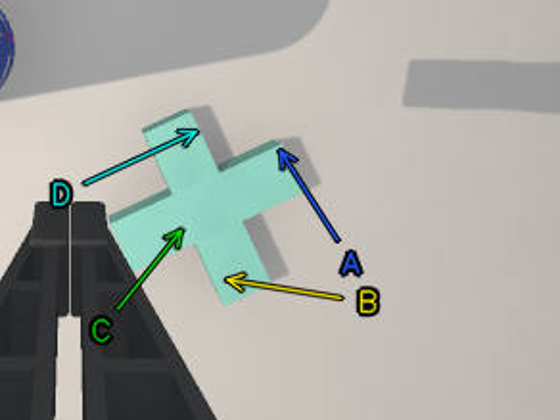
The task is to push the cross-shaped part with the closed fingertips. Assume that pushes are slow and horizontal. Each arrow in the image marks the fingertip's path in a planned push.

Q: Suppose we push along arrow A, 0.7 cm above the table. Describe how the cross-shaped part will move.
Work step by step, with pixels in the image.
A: The push goes from (337, 240) to (280, 151).
In the image, it goes mostly up.
The center of mass is at (204, 204).
The push's line passes right of the center of mass.
Pushing up, right of the center of mass, turns it counterclockwise.
Answer: It slides, and turns counterclockwise by about 30° (seen from above).
